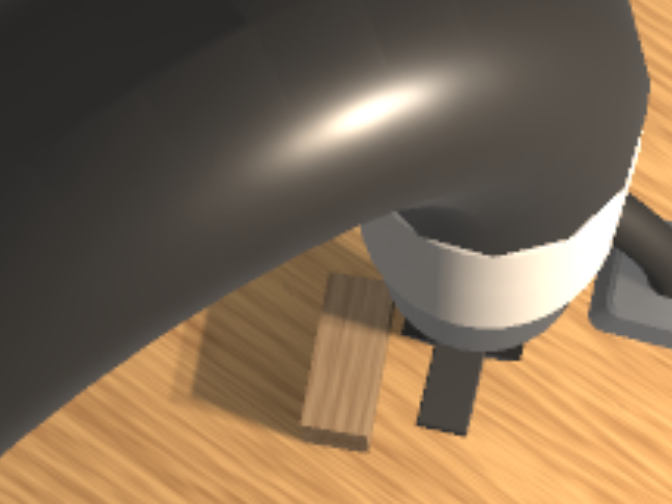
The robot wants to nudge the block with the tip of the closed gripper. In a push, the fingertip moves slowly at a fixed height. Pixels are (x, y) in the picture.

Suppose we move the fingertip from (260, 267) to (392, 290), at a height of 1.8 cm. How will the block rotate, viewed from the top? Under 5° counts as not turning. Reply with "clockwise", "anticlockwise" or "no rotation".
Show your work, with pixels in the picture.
In the picture, it goes mostly right.
The center of mass is at (348, 363).
The push's line passes above the center of mass.
Pushing right, above the center of mass, turns it clockwise.
Answer: clockwise
